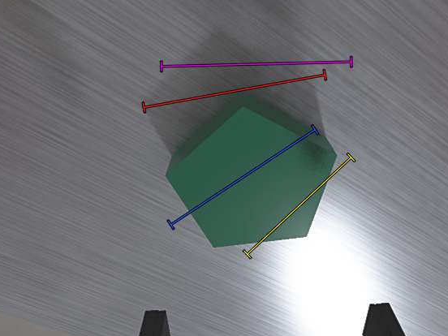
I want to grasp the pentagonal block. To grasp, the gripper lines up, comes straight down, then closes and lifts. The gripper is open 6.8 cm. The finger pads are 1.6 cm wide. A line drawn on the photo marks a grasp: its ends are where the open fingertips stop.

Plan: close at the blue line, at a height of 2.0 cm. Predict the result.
The fingers miss it, and close on air.
